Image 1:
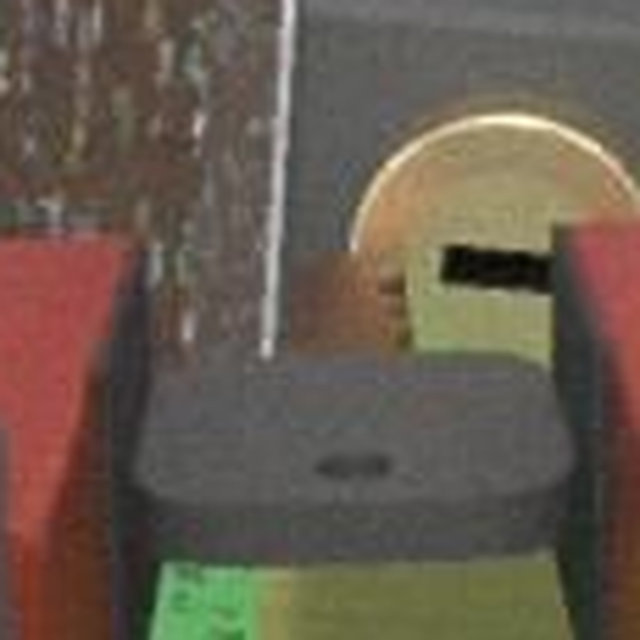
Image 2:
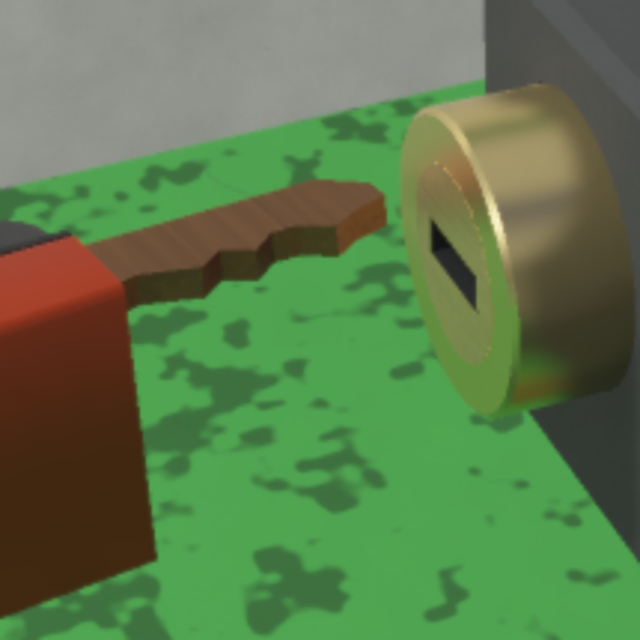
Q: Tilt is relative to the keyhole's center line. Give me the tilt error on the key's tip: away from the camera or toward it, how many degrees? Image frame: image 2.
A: Away from the camera, 5.2°
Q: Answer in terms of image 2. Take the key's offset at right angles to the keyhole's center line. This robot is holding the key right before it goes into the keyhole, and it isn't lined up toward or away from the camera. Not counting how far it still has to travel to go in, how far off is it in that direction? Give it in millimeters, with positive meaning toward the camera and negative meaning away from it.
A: -9.3 mm
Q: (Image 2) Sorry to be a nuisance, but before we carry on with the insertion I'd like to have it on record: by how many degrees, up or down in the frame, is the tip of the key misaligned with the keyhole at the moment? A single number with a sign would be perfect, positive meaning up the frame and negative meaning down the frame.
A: +3.6°
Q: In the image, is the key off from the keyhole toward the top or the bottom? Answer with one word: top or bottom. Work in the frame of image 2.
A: top
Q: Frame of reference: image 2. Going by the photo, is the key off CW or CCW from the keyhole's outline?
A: It's off 5.7° CCW.
